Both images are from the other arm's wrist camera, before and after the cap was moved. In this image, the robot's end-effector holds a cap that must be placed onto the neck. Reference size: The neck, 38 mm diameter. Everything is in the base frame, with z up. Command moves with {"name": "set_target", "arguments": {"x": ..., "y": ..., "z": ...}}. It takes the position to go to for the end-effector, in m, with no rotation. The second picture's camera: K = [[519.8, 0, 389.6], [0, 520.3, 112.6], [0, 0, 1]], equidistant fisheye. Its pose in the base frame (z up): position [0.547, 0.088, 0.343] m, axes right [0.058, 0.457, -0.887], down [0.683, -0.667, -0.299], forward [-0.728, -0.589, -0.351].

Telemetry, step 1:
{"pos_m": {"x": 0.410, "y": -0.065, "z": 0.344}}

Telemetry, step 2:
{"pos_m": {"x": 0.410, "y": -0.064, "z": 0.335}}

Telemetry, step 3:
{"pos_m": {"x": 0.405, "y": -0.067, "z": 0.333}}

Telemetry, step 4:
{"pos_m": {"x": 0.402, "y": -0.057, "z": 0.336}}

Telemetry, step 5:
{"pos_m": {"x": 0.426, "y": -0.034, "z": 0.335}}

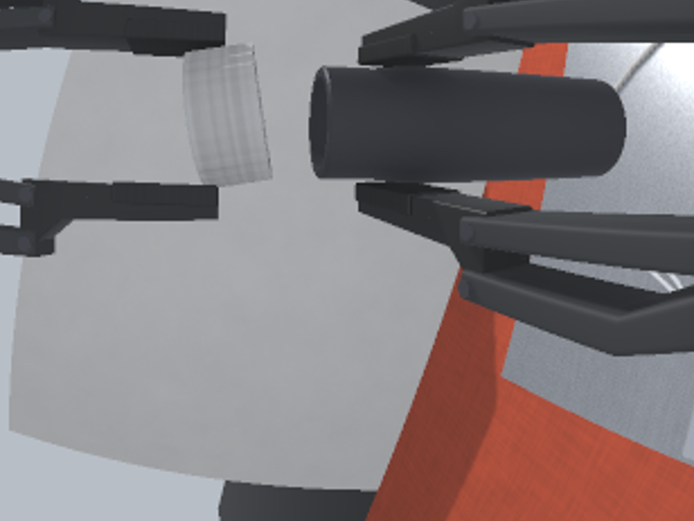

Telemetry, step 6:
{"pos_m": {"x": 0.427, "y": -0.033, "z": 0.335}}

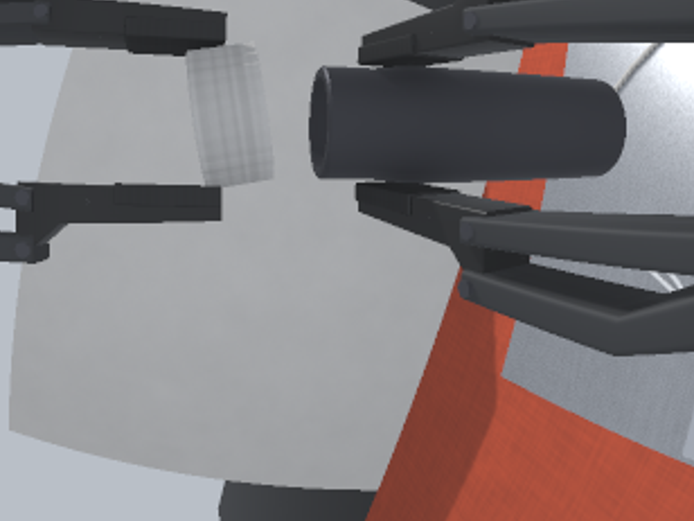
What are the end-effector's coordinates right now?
{"x": 0.427, "y": -0.033, "z": 0.335}
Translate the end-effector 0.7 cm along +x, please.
{"name": "set_target", "arguments": {"x": 0.434, "y": -0.033, "z": 0.335}}
